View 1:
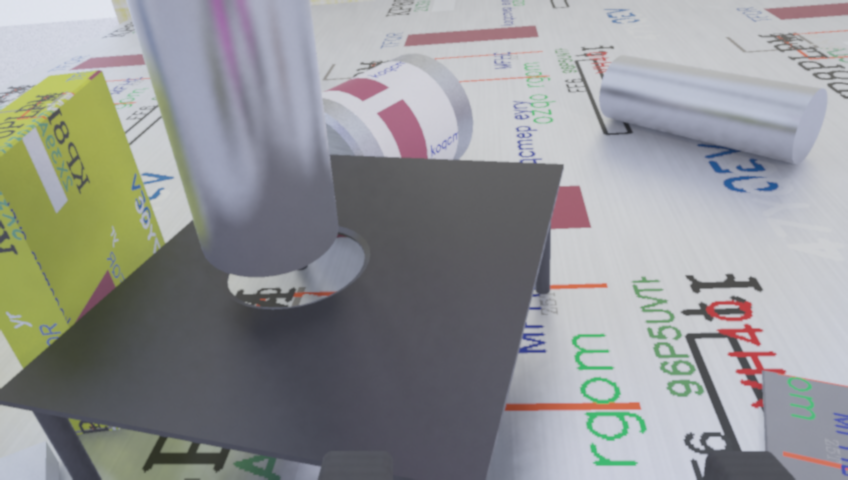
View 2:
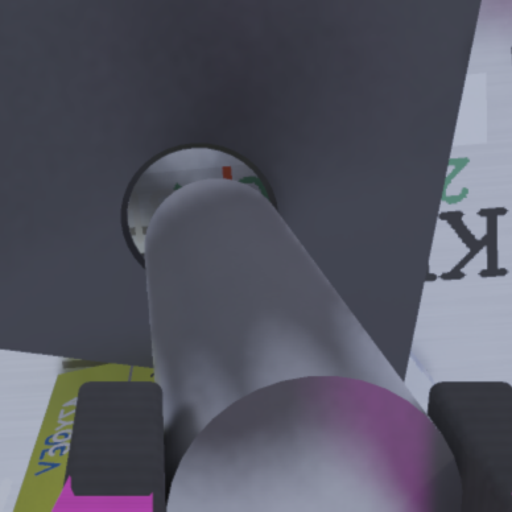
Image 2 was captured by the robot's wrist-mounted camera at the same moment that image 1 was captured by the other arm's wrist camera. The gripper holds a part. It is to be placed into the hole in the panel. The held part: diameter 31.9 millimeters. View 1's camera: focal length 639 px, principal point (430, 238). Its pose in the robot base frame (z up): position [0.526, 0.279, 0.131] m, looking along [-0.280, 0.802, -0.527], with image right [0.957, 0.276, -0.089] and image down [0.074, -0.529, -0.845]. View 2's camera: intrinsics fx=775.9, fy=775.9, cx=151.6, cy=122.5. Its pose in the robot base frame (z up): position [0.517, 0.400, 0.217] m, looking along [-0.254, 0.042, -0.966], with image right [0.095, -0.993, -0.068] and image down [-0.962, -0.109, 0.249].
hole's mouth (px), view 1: (296, 262)
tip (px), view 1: (271, 232)
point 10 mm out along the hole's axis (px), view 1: (287, 228)
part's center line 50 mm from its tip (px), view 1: (227, 24)
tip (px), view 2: (215, 248)
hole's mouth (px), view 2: (199, 218)
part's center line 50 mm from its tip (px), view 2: (251, 345)
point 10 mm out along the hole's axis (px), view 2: (198, 235)
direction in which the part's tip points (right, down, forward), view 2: [-0.04, -0.15, 0.99]
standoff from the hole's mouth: 11 mm
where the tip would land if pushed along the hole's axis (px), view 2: (214, 228)
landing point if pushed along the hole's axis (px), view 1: (281, 270)
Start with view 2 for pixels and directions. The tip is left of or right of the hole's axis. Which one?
right
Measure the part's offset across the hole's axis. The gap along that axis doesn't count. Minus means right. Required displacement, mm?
4 mm
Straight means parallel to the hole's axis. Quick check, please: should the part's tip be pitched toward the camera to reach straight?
Yes
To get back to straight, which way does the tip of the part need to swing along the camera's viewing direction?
Toward the camera
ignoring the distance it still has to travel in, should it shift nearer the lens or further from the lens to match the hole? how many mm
nearer the lens, 3 mm
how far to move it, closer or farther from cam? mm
closer, 3 mm
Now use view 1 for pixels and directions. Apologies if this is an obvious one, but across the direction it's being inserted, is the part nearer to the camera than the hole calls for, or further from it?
nearer
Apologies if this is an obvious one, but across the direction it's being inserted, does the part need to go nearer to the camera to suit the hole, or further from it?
further
